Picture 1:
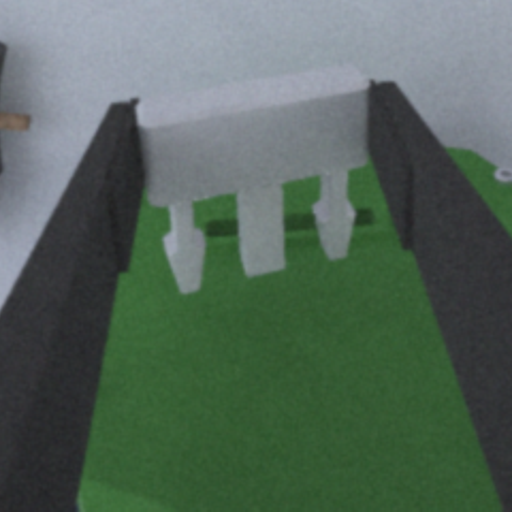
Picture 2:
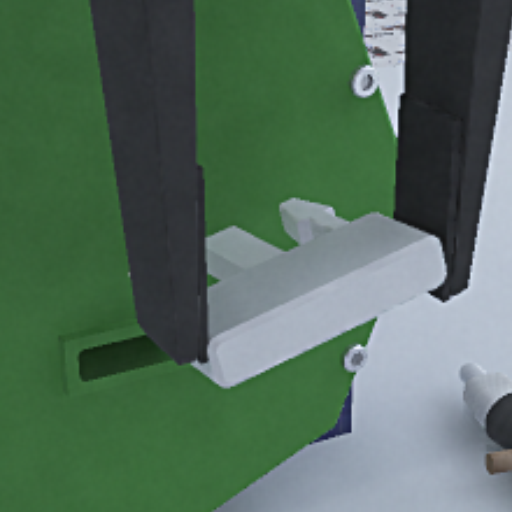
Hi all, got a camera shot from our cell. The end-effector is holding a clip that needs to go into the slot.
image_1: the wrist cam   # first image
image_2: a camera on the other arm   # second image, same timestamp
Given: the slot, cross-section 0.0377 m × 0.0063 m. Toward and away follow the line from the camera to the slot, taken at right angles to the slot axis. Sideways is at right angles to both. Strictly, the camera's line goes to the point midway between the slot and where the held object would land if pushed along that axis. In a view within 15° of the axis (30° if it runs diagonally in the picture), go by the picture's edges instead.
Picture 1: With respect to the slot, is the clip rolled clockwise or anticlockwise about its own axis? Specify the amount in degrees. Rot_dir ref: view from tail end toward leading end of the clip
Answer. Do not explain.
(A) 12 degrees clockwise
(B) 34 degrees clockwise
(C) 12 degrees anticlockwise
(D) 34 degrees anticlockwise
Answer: C
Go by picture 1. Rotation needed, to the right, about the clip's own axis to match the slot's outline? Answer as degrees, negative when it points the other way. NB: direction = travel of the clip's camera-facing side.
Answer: -12
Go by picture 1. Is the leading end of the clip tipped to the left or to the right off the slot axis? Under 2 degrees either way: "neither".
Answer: neither
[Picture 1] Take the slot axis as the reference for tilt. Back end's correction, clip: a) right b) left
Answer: b
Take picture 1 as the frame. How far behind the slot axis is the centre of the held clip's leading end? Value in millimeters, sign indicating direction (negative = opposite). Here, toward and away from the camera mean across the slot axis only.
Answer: -18.6
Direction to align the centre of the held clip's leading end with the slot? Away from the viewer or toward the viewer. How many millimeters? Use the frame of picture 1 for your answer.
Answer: 18.6 mm away
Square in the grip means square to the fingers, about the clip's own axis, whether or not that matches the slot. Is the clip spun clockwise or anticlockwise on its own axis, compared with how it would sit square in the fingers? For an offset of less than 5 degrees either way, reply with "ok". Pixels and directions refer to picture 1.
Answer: Anticlockwise
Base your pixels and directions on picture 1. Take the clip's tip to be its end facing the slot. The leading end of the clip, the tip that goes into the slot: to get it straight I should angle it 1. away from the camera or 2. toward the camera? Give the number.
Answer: 2
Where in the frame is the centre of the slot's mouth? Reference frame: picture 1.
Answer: (290, 222)
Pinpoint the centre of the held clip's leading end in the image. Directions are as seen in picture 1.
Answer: (262, 264)
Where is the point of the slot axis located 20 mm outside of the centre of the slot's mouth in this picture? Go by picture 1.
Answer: (285, 142)
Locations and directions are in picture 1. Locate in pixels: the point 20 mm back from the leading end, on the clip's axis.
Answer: (258, 182)
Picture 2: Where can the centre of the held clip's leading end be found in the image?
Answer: (218, 247)
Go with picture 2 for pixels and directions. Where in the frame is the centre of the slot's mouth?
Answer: (176, 343)
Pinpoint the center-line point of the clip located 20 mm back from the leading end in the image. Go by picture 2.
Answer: (271, 277)
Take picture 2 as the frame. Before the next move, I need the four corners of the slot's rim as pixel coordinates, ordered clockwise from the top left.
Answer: (77, 350), (267, 305), (268, 335), (80, 383)
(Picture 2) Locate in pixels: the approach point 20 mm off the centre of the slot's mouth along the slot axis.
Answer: (227, 390)
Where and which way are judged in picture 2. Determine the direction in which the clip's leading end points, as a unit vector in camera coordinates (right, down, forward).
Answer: [-0.44, -0.34, 0.83]
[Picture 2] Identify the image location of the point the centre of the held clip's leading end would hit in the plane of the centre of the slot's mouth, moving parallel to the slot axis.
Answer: (207, 240)
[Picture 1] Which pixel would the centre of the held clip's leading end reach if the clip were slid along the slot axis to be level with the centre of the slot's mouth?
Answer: (263, 281)
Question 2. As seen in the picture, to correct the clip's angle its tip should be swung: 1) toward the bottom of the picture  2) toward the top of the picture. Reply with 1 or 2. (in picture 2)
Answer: 2
